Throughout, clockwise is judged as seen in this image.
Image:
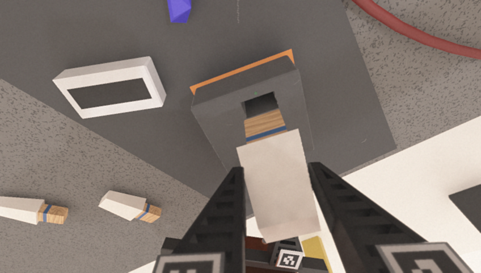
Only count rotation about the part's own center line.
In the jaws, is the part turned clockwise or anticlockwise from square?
anticlockwise

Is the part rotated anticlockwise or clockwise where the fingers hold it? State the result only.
anticlockwise
